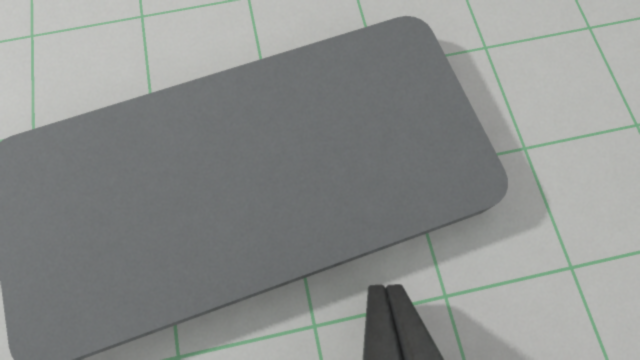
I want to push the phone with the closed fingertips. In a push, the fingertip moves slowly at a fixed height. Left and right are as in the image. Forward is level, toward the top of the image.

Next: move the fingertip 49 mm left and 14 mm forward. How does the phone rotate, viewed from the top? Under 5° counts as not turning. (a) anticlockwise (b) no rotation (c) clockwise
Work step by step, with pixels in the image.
The push goes from [383, 301] to [205, 248].
In the image, it goes mostly left.
The center of mass is at [247, 174].
The push's line passes below the center of mass.
Pushing left, below the center of mass, turns it clockwise.
Answer: c
